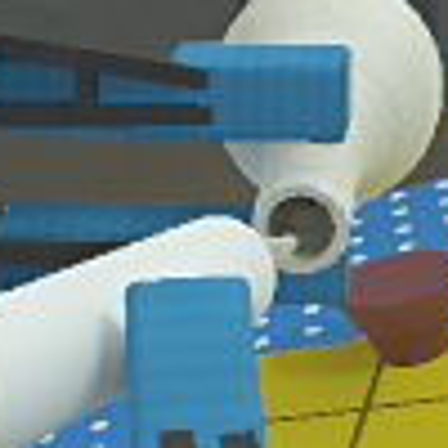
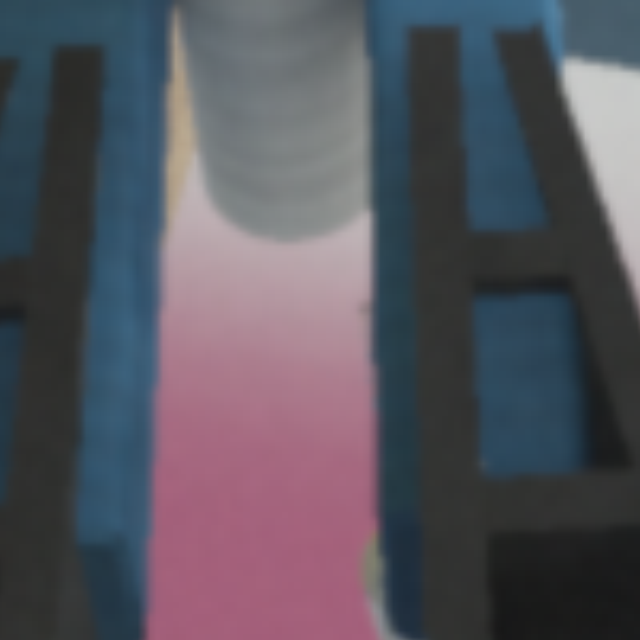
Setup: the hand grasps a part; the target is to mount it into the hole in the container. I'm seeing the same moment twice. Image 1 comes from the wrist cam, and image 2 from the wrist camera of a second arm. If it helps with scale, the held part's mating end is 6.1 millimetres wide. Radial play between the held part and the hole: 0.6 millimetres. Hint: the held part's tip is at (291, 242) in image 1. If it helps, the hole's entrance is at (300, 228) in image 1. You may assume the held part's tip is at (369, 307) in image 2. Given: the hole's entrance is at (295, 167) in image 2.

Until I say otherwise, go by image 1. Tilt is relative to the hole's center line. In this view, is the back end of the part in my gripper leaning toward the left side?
Yes
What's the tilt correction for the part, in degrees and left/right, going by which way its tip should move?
16° left
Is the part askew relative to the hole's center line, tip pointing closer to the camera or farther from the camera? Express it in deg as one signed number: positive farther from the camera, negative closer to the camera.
7
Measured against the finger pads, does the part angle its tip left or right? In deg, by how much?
Right, 23 deg
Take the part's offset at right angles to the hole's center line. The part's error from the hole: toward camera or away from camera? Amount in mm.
Toward camera, 3.2 mm.
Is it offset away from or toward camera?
Toward
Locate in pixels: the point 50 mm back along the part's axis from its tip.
(78, 340)
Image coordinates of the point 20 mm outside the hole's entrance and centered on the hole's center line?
(287, 296)
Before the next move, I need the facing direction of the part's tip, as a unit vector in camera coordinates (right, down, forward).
[0.35, -0.08, 0.93]
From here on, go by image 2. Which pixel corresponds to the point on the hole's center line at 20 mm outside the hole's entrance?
(320, 371)
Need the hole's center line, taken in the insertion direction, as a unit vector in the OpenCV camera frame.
[-0.04, -0.74, -0.68]
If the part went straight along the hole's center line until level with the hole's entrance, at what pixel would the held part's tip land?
(355, 164)
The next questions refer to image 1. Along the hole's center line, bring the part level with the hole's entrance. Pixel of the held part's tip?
(300, 199)
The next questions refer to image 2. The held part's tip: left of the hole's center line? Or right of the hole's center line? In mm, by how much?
Right, 3.2 mm
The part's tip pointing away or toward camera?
away
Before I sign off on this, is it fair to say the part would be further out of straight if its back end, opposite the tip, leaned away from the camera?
No
